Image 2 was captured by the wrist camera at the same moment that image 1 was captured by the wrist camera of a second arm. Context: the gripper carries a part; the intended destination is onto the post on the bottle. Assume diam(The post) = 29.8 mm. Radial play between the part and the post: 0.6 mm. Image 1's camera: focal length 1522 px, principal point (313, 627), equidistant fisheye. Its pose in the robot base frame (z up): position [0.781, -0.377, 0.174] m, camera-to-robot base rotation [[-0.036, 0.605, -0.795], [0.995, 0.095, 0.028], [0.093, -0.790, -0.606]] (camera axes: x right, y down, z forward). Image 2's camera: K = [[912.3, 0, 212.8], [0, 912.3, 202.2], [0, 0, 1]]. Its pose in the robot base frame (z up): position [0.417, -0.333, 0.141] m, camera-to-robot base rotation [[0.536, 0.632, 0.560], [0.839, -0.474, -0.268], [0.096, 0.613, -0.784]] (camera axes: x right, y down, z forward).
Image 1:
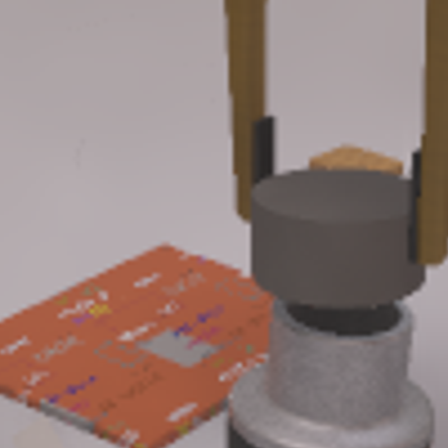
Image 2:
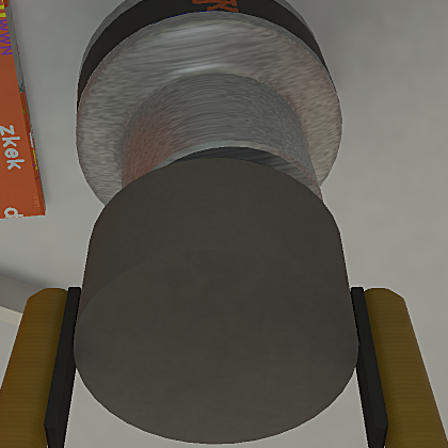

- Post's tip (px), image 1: (343, 309)
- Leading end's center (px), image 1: (338, 275)
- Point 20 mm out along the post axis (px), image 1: (353, 220)
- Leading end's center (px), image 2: (215, 259)
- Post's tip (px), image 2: (224, 227)
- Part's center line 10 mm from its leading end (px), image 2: (215, 310)
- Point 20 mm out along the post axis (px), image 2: (241, 325)
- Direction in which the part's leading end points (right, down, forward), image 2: [0.00, -0.62, 0.78]
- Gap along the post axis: 7.0 mm
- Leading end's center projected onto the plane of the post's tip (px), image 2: (210, 227)
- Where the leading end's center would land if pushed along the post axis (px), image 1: (335, 306)

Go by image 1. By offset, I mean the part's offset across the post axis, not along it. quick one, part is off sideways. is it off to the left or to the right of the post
to the left

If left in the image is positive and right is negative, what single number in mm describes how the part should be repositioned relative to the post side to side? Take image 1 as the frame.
-1.7 mm

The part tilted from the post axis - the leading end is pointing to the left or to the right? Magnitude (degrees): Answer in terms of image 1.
4.8° right

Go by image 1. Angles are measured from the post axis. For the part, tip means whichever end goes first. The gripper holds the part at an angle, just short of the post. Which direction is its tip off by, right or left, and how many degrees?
Right, 4.8 degrees

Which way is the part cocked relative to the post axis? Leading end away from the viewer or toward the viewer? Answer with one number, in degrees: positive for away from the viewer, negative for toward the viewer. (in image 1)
-2.6

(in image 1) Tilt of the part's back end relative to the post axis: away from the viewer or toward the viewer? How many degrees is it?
2.6° away

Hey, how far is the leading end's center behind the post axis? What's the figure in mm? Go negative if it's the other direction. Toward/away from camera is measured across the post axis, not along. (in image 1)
+1.1

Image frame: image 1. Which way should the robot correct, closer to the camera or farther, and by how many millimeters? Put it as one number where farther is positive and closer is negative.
-1.1 mm
